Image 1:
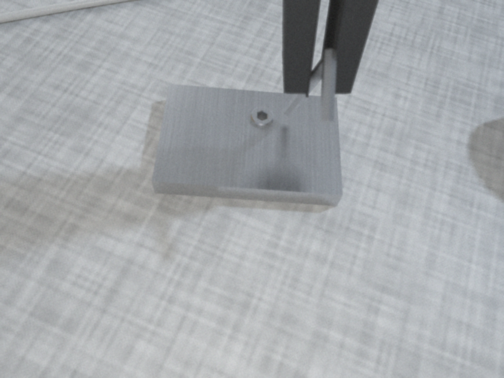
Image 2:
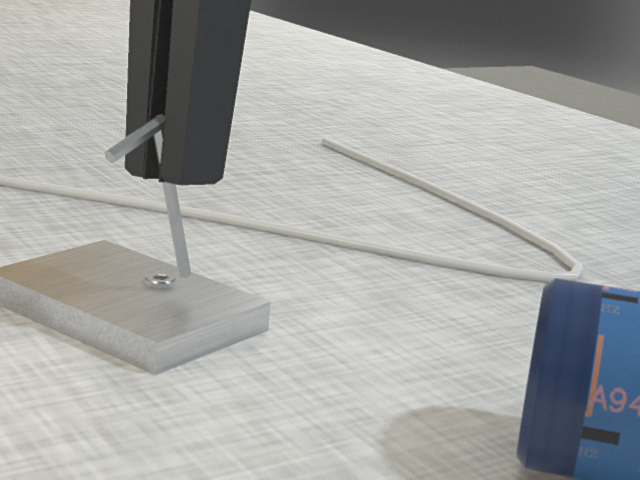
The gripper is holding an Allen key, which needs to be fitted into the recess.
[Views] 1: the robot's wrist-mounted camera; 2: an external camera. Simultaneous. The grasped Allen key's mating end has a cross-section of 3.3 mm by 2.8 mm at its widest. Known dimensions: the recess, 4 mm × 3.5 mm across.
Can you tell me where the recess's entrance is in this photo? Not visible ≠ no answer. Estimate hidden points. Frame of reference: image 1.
[262, 115]
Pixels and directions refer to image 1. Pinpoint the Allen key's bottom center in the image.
[288, 111]
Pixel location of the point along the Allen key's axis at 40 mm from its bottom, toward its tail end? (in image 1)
[323, 65]
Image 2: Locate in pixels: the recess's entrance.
[160, 276]
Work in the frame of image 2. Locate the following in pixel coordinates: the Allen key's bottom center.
[185, 274]
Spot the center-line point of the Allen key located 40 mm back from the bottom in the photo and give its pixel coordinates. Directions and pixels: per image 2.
[161, 140]
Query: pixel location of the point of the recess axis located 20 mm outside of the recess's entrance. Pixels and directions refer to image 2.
[164, 201]
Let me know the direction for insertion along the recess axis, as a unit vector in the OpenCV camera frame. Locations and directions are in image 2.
[-0.09, 0.95, 0.31]
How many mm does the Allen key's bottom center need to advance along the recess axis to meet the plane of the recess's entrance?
3 mm
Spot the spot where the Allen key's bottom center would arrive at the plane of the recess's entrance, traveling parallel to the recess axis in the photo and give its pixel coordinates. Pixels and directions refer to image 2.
[184, 286]
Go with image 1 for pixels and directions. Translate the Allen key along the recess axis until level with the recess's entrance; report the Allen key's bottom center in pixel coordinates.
[286, 117]
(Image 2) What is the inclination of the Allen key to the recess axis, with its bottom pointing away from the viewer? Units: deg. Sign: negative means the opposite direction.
20
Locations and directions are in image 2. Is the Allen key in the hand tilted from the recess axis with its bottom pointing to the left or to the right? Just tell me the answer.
Right
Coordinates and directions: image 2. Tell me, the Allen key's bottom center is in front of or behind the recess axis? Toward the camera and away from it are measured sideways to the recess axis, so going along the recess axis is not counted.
In front
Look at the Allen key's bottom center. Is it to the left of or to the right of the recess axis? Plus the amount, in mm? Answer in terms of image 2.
Right, 6 mm
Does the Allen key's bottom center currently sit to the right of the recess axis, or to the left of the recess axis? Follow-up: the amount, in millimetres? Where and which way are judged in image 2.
Right, 6 mm
